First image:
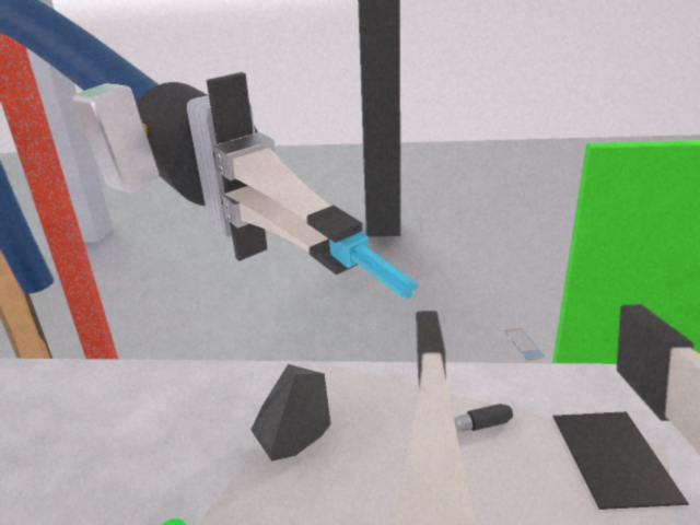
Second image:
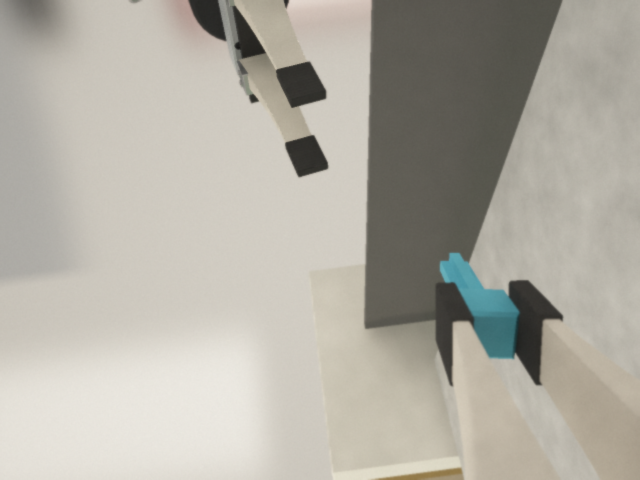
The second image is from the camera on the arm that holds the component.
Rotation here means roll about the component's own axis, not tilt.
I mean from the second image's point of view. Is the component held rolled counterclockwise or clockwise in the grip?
Clockwise

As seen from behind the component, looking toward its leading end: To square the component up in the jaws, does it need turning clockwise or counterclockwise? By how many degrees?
3° counterclockwise

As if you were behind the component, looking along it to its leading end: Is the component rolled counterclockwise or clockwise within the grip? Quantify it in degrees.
3° clockwise
